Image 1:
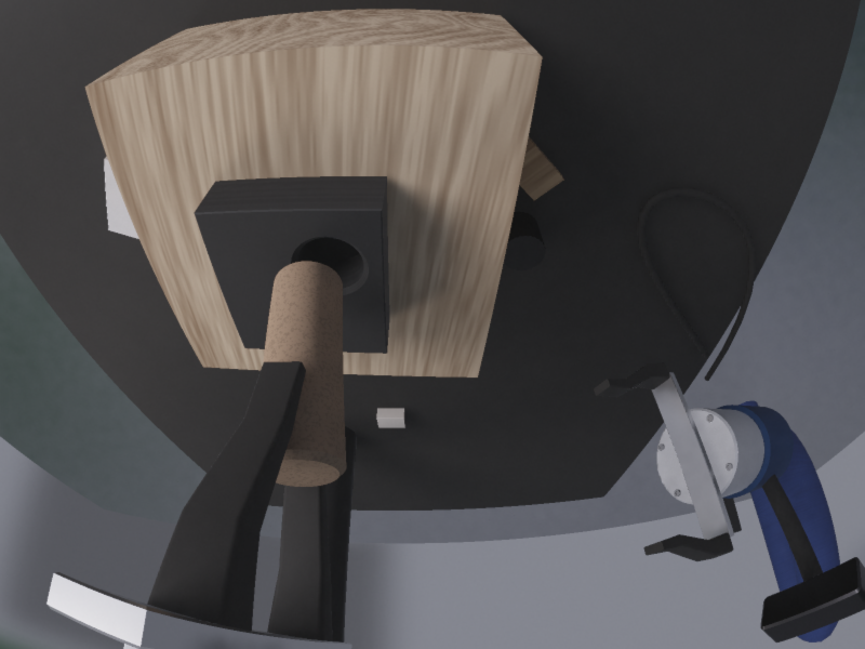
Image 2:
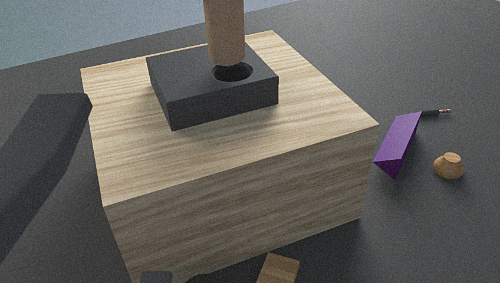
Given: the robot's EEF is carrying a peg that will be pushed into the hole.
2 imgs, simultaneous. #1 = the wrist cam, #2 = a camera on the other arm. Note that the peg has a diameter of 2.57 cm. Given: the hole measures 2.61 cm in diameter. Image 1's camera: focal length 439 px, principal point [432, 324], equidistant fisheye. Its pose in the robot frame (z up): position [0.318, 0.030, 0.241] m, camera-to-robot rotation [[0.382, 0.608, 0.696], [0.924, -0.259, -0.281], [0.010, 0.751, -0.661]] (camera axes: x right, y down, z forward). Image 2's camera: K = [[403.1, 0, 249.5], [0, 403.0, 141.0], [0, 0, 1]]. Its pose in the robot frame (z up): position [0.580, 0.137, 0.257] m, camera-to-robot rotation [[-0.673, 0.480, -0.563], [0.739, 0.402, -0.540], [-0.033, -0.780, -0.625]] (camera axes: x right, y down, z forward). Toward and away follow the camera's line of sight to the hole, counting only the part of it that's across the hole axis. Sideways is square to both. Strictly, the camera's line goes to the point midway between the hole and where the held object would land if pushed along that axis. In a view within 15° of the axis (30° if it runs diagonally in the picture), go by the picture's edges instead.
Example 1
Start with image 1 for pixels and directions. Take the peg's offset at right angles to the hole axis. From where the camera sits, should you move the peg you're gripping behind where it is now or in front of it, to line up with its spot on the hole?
In front
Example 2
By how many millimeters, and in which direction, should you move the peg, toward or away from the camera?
2.9 mm toward the camera
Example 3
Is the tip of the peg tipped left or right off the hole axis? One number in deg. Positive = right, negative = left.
-7
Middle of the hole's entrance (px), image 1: [329, 268]
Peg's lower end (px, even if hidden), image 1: [308, 283]
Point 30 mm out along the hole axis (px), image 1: [316, 328]
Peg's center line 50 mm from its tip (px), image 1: [301, 402]
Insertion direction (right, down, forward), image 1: [-0.01, -0.75, 0.66]
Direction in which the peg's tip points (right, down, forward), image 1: [-0.13, -0.77, 0.63]
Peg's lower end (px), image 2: [227, 57]
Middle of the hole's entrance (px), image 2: [232, 71]
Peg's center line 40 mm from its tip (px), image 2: [223, 4]
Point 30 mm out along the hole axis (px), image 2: [229, 30]
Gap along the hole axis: 7.7 mm
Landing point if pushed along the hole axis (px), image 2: [227, 67]
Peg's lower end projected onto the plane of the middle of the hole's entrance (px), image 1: [312, 269]
